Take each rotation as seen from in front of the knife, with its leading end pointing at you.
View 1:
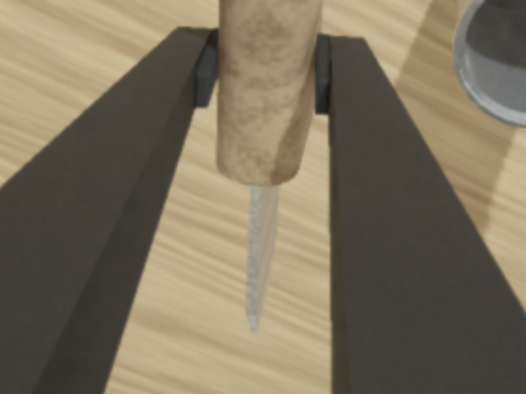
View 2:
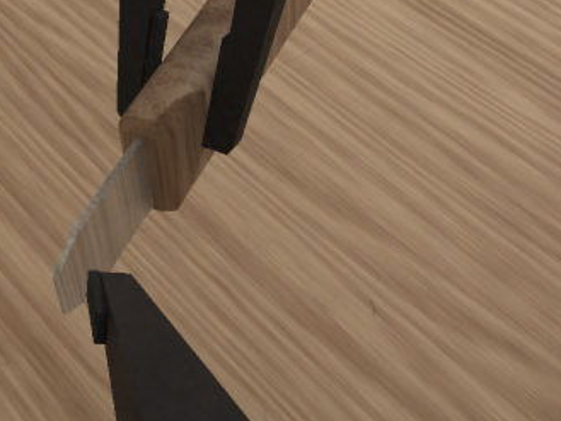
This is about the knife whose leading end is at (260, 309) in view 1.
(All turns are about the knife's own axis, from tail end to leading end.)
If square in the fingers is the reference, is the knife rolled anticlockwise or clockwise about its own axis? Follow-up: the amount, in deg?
anticlockwise, 7°

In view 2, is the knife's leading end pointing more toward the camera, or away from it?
toward
